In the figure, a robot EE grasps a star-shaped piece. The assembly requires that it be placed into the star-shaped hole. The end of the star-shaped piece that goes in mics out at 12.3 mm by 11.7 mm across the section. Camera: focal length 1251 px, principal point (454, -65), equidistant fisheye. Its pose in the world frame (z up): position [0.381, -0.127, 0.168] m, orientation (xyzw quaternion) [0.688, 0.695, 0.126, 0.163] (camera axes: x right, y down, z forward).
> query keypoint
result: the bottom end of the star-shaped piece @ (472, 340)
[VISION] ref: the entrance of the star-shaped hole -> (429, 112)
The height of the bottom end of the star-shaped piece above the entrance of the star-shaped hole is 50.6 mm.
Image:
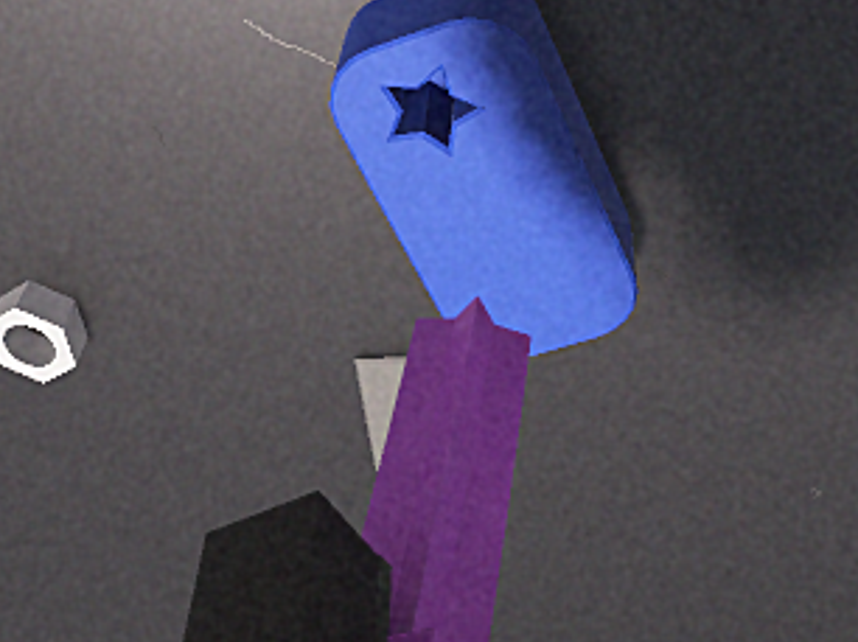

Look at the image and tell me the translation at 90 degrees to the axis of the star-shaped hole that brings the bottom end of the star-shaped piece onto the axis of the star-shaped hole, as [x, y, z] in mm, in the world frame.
[2.7, -8.2, 0.0]

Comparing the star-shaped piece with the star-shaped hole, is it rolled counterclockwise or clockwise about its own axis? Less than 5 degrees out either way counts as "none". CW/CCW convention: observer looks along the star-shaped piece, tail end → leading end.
Counterclockwise

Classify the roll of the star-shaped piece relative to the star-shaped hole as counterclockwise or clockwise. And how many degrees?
Counterclockwise, 7.5 degrees

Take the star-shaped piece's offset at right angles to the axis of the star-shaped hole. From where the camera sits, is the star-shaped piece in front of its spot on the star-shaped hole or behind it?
in front

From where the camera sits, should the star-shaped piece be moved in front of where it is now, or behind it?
behind

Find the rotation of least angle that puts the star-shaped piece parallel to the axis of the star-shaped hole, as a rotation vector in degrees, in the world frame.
[-5, 1, 0]

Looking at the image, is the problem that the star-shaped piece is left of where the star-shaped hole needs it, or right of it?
It's right of it.

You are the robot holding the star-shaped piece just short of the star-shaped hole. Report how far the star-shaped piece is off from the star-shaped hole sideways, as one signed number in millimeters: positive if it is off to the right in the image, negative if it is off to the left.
+7.9 mm

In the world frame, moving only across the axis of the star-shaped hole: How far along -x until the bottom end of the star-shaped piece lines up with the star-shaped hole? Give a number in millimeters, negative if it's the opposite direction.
-2.7
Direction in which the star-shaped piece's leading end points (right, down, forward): [0.13, -0.39, 0.91]
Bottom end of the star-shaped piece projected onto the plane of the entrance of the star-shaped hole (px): (487, 97)
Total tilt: 4.7 degrees
